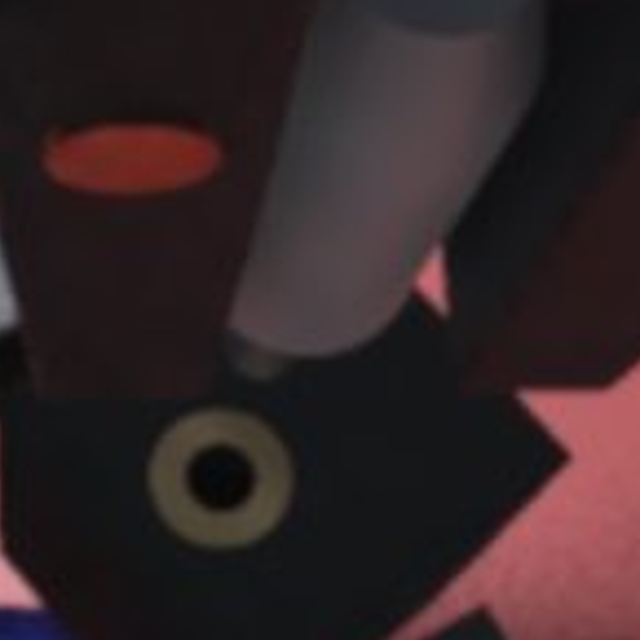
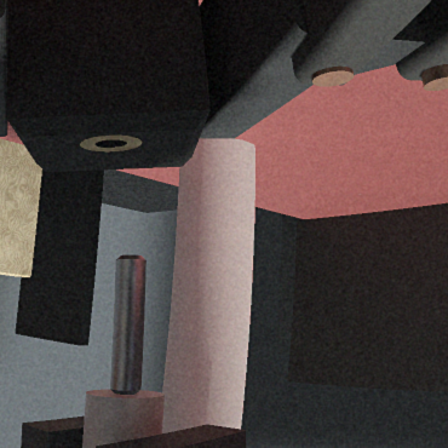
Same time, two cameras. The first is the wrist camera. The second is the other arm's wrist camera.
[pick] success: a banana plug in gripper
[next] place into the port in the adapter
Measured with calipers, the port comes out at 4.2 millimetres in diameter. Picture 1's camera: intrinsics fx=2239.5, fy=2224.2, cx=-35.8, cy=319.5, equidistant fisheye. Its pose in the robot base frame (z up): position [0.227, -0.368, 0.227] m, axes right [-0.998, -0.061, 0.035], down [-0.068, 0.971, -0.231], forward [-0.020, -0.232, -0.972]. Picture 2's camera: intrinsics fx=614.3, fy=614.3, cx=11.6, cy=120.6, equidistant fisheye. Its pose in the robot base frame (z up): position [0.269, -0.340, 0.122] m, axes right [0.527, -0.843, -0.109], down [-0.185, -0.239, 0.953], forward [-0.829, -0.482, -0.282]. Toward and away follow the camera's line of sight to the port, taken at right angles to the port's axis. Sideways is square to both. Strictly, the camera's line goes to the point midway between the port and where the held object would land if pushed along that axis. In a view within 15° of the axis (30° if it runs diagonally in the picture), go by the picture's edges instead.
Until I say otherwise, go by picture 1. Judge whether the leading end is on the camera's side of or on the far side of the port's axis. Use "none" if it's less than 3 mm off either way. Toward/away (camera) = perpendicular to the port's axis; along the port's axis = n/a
Far side
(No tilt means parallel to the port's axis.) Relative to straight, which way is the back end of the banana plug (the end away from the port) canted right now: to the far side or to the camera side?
Camera side
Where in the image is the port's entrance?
(220, 478)
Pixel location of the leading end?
(259, 344)
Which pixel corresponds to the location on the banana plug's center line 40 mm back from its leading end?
(384, 64)
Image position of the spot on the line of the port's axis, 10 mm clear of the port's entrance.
(237, 433)
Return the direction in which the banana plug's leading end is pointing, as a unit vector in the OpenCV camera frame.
[0.02, 0.26, 0.97]
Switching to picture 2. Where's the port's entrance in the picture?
(111, 143)
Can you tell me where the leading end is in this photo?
(131, 255)
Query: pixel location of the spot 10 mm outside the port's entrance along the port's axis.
(113, 219)
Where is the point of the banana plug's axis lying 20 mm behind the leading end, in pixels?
(124, 408)
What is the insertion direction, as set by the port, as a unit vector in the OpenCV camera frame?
[0.01, -0.96, 0.29]
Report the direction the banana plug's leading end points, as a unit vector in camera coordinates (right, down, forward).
[0.06, -0.95, 0.32]
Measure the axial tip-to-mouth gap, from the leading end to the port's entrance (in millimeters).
14.5 mm
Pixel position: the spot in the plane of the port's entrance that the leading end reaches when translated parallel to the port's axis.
(128, 148)
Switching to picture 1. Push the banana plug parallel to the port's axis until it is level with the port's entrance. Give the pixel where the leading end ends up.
(234, 418)
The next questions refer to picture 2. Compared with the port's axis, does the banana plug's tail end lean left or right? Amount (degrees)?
Left, 3 degrees
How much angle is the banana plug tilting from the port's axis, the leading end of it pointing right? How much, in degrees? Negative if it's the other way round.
3
